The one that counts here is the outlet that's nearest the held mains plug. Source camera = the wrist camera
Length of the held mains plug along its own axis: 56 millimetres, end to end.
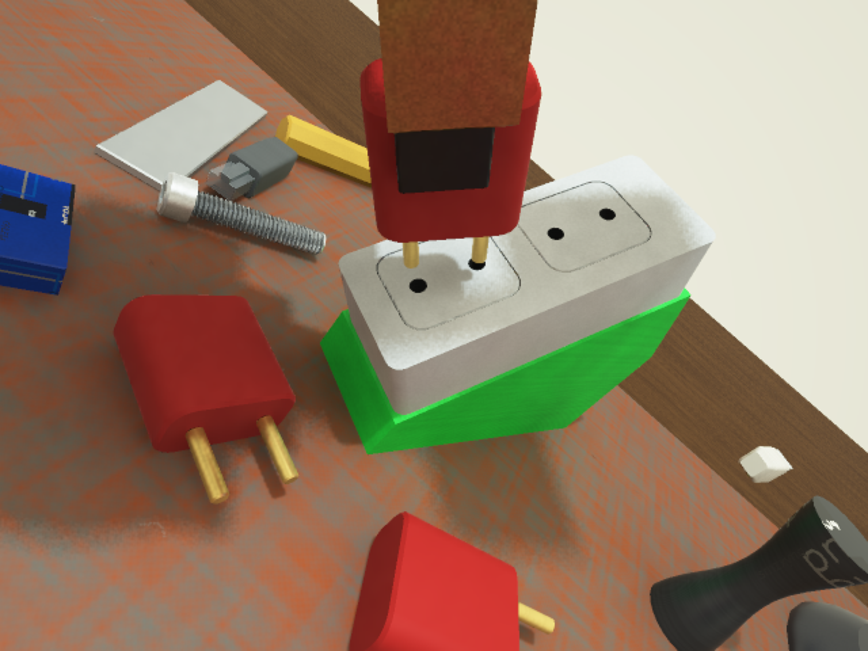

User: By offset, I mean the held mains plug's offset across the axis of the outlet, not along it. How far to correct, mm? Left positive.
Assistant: -0.9 mm

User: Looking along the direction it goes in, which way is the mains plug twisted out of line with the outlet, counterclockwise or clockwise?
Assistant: It's twisted 20° clockwise out of line.

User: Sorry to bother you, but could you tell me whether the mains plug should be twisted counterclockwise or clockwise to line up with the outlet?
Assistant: Counterclockwise
